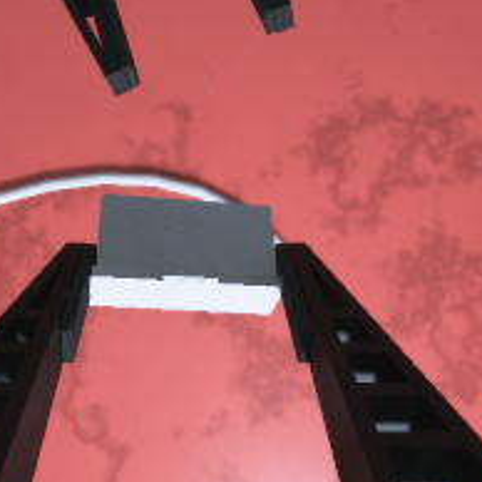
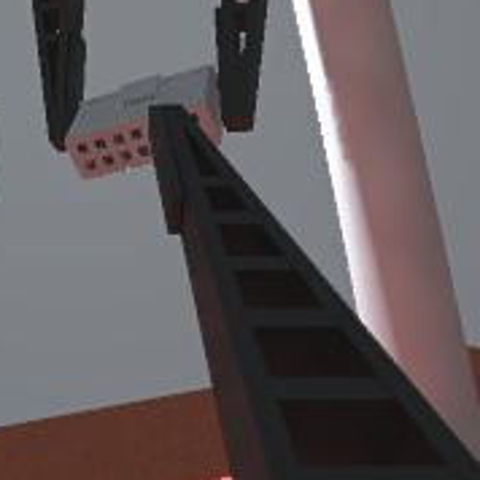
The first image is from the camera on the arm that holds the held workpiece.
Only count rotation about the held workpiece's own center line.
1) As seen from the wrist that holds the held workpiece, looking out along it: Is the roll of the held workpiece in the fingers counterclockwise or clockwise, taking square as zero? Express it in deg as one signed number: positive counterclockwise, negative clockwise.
-9
